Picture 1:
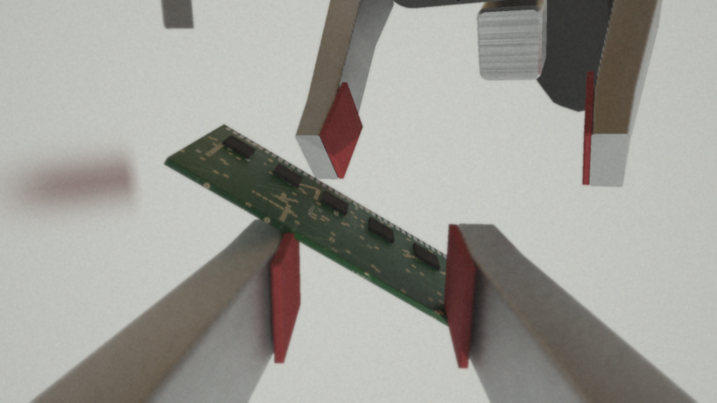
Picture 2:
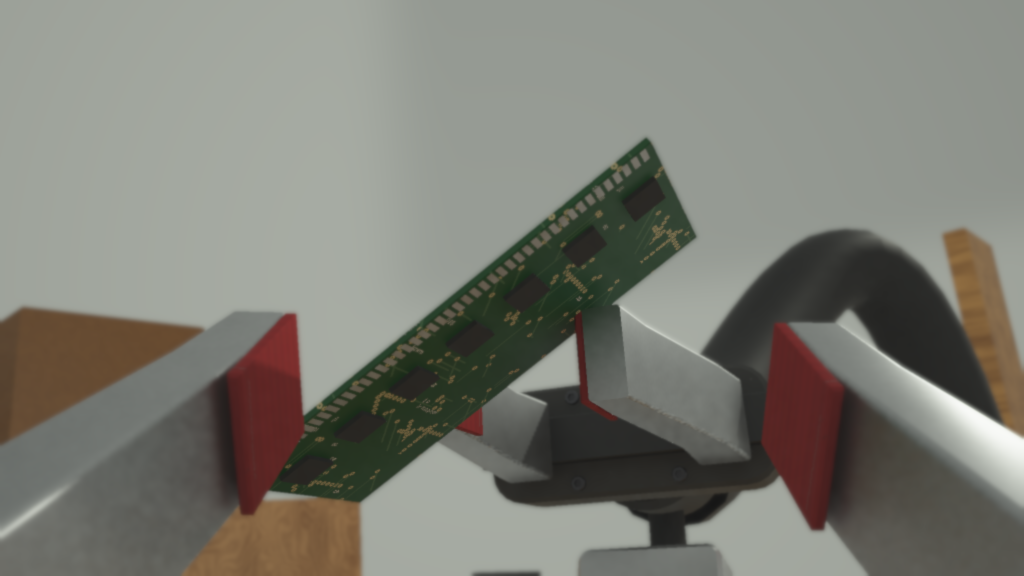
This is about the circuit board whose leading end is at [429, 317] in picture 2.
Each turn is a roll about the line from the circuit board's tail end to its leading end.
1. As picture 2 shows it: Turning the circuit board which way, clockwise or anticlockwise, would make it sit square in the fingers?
Clockwise
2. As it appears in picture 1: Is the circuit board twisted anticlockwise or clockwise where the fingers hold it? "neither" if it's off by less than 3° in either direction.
Clockwise
